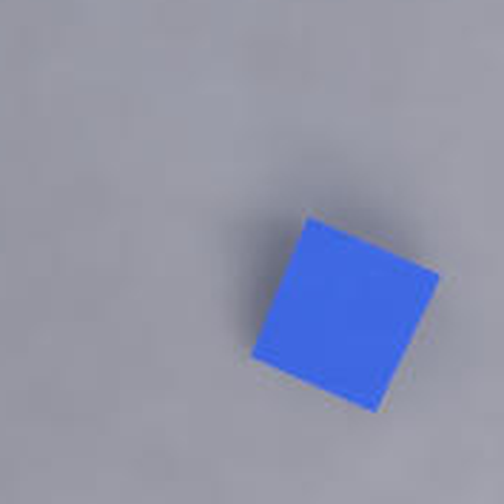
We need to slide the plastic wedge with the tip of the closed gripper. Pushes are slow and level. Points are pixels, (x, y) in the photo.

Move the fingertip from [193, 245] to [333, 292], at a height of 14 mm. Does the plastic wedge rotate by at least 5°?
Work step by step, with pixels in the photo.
In the photo, it goes mostly right.
The center of mass is at [349, 299].
The push's line passes through the center of mass.
Pushing right, through the center of mass, slides it with almost no turn.
Answer: No.
